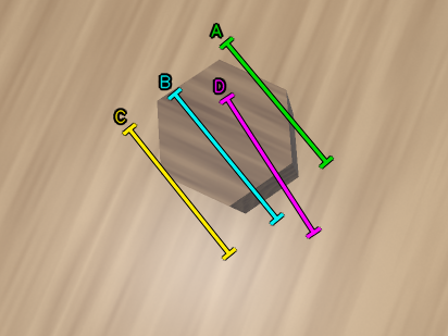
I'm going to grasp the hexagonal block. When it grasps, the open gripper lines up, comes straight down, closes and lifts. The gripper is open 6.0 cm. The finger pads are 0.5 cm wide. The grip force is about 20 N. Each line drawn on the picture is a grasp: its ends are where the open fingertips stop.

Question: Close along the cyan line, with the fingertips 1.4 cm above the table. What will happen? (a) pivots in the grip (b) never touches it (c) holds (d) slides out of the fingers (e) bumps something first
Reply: c
